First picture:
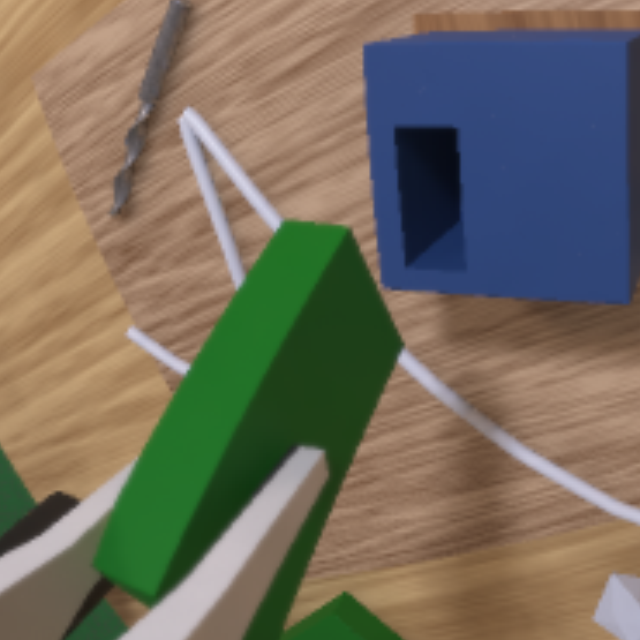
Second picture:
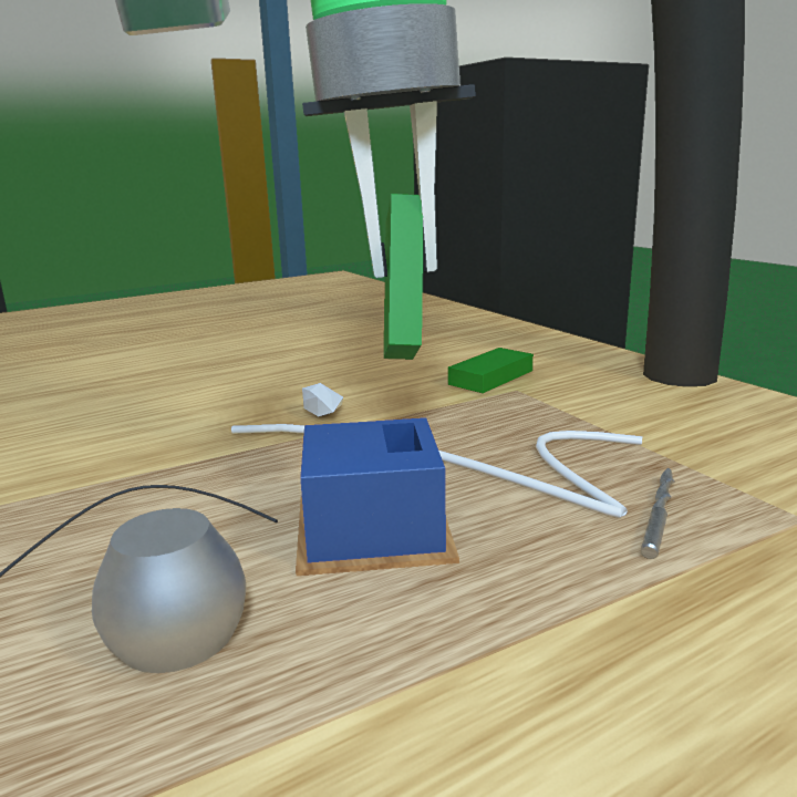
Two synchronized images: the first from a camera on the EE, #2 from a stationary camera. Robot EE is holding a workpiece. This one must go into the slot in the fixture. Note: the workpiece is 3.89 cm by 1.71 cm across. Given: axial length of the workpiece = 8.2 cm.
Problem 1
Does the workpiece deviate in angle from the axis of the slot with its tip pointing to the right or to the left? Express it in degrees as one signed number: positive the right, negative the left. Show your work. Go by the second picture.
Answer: Tip at [401, 352]
50 mm back along its center line: [402, 263]
If it were straight, that would be at [399, 259]
The difference has a component of 3.9 px to the right
At about 1.86 px/mm, that's 3.9 / 1.86 = 2.1 mm
Its back end leans asin(2.1 / 50) = 2° that way, so its tip points to the left
So: -2

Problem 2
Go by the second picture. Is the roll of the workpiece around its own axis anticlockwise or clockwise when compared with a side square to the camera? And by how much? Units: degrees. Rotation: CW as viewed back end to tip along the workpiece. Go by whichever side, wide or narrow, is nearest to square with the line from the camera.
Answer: Anticlockwise, 6°

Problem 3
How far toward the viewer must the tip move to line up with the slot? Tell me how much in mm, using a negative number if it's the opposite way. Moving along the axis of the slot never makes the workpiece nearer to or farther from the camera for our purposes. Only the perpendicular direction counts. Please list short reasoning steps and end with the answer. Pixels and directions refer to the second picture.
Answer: The second picture: tip at [401, 352], slot at [401, 437]
The first picture: tip at [347, 284], slot at [430, 200]
Let g be the gap along the axis, d the offset away from the second picture's camera, and s the offset to the right in the second picture
s ≈ 1.5 mm
In the second picture it looks 45.9 mm out along the axis: 0.92 g + 0.39 d = 45.9
In the first picture it looks 4.2 mm across the axis (down is positive): 0.77 d - 0.64 s = 4.2
Solving: g = 47.1 mm, d = 6.7 mm
So: 6.7

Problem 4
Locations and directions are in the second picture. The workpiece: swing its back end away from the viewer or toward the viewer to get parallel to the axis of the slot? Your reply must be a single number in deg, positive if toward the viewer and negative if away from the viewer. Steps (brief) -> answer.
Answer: If it were straight, the workpiece would be seen about 74° from end-on
It's seen about 102° from end-on
Its back end leans 102 - 74 = 28° away from the viewer, so its tip points toward the viewer
So: 28

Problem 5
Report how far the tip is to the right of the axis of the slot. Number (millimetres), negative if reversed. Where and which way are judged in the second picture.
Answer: 1.5

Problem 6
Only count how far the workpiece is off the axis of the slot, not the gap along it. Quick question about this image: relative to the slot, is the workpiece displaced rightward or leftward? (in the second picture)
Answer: It's displaced rightward.
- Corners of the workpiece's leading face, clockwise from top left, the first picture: [284, 217], [350, 225], [405, 343], [344, 333]
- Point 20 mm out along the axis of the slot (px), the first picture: [400, 221]
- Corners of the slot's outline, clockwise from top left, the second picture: [381, 424], [413, 422], [422, 450], [387, 452]
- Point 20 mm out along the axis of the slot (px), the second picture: [400, 403]
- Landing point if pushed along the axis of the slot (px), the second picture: [403, 432]
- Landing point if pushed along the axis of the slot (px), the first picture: [425, 222]

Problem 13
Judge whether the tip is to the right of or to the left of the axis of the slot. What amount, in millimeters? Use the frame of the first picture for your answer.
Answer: Left, 2.1 mm

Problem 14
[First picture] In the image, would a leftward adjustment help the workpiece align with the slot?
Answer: No
